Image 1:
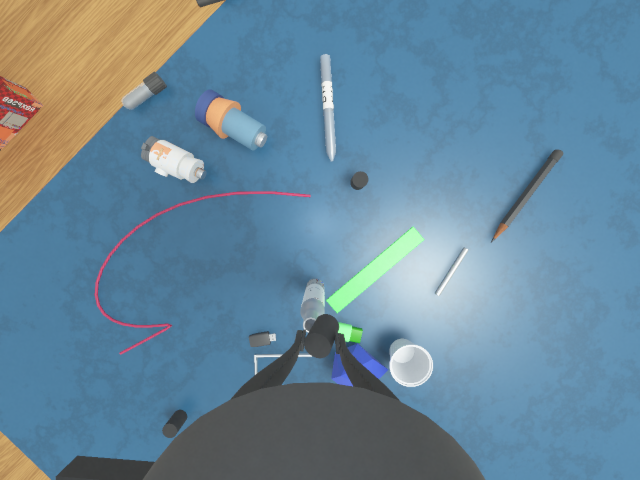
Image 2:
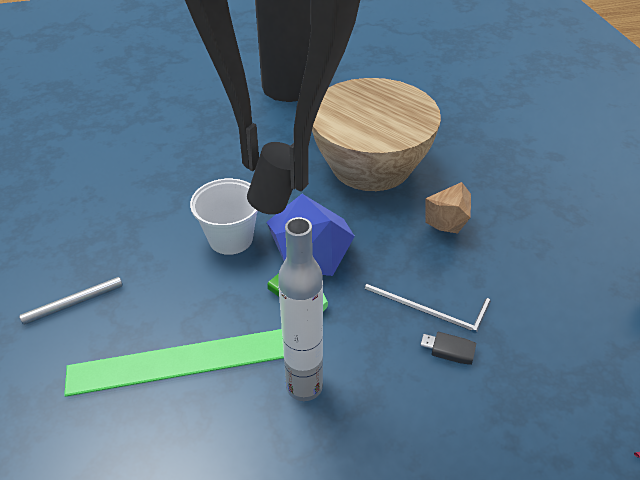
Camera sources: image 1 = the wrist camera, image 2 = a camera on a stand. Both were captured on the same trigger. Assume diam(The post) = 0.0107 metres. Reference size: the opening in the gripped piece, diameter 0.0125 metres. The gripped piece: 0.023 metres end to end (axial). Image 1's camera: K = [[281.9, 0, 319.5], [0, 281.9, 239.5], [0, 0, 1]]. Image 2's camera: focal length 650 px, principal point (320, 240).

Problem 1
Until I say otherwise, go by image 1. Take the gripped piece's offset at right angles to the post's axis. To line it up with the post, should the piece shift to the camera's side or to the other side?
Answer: the other side
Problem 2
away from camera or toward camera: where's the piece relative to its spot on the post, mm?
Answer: toward camera, 5.4 mm
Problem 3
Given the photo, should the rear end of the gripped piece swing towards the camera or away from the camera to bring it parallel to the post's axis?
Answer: towards
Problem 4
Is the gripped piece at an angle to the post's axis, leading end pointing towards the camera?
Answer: yes
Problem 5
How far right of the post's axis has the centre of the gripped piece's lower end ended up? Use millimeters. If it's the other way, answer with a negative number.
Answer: 10.8
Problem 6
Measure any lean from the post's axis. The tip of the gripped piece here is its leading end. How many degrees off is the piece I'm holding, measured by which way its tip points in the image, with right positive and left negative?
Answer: 15°
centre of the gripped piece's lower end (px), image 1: (327, 325)
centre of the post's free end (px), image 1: (310, 325)
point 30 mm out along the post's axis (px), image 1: (308, 344)
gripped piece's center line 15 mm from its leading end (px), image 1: (320, 338)
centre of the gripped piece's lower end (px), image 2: (266, 200)
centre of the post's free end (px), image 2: (298, 226)
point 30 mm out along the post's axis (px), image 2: (296, 167)
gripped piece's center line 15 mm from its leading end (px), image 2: (277, 171)
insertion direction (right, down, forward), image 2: [0.00, 0.71, 0.71]
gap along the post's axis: 12.7 mm
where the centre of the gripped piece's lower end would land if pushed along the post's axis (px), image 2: (268, 224)
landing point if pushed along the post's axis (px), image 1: (327, 318)
